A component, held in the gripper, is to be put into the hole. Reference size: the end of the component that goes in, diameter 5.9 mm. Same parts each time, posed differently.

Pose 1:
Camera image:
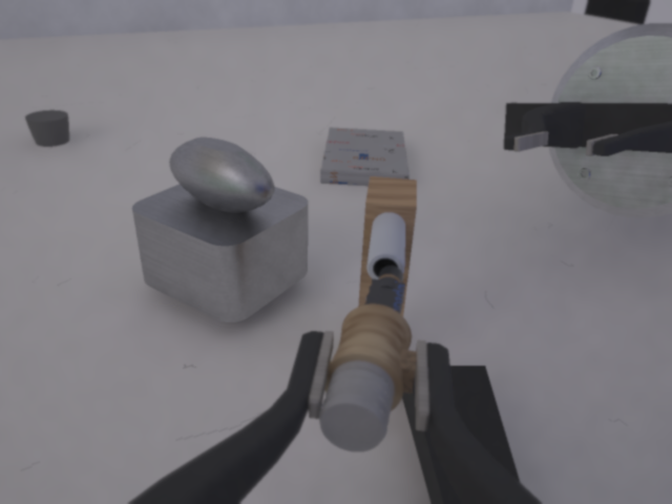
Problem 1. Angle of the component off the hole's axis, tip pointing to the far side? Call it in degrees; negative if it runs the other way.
3

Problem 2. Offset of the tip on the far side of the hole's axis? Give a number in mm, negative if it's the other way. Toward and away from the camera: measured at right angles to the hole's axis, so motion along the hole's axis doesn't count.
1.3

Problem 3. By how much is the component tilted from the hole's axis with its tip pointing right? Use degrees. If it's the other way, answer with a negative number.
6

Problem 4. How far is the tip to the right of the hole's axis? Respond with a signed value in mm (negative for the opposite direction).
1.6

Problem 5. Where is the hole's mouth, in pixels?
[385, 268]

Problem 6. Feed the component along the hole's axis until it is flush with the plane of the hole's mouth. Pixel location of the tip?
[391, 273]

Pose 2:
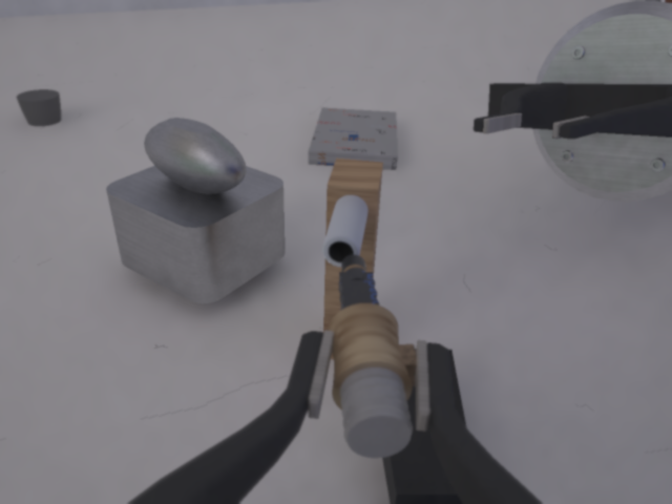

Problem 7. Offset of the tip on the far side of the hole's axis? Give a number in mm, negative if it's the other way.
1.5

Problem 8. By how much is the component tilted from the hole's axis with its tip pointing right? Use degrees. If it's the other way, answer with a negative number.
-11

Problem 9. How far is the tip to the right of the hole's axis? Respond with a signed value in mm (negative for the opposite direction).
3.7

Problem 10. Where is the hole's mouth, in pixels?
[340, 252]

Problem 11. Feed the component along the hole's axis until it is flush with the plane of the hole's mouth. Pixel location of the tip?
[354, 260]

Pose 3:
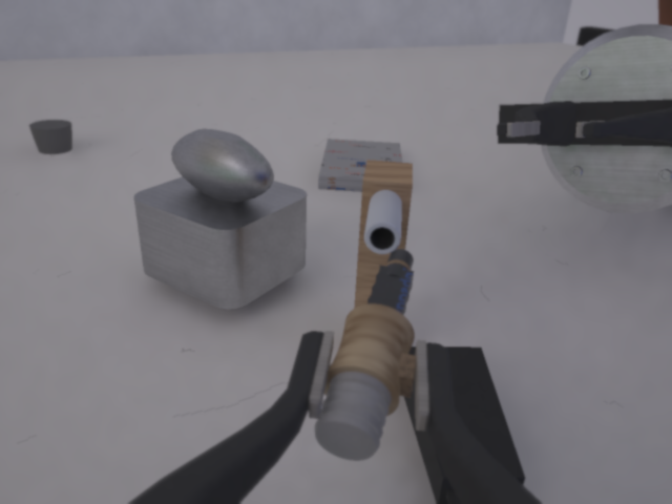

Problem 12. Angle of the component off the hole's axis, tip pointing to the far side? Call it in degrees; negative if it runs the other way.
-11

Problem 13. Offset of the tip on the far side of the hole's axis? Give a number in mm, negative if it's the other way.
1.2

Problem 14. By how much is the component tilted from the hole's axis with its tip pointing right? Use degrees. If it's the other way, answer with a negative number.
9

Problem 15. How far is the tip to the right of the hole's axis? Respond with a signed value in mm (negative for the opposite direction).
5.0

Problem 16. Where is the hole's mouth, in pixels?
[382, 238]

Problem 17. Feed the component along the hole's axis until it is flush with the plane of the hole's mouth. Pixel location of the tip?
[402, 243]

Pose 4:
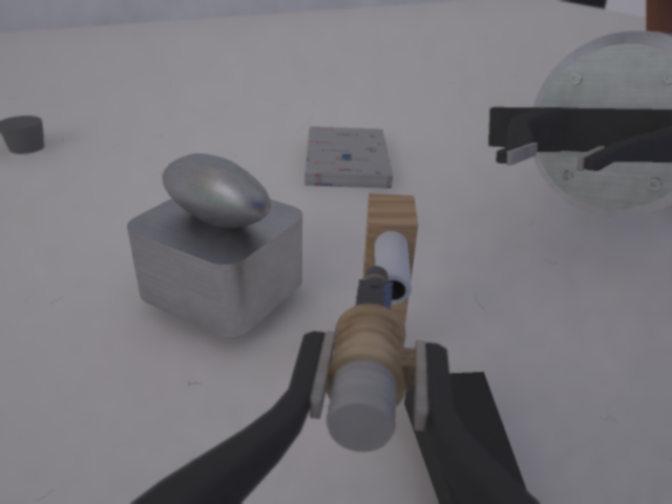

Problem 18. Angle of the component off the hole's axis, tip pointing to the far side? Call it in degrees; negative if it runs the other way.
5

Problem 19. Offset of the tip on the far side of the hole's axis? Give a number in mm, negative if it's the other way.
-5.8

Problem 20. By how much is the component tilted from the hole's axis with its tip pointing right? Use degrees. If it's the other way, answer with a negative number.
3

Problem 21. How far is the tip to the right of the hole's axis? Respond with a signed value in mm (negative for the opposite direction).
-4.2

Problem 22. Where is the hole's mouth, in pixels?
[393, 290]

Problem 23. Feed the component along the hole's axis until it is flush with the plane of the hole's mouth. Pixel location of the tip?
[376, 272]

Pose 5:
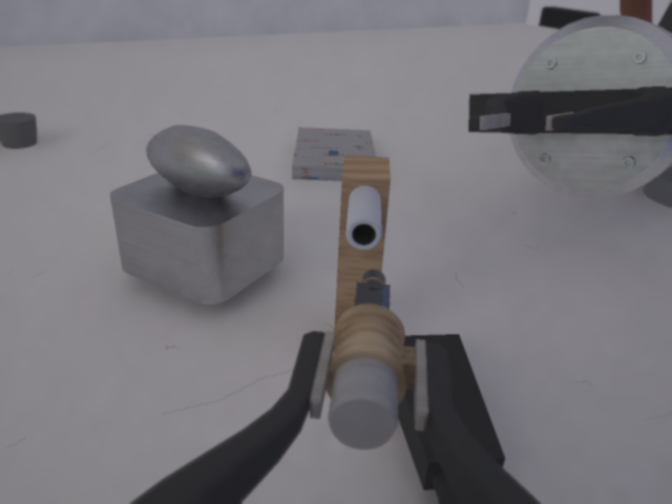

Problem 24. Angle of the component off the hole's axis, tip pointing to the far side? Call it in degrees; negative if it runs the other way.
4

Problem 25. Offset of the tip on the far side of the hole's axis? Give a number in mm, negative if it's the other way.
6.7

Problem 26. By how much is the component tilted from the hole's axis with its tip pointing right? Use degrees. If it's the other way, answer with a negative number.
2

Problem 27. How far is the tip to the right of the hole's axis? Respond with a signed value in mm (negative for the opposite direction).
2.6

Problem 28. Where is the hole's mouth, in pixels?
[363, 234]

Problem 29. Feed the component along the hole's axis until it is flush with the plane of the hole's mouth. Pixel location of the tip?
[373, 257]
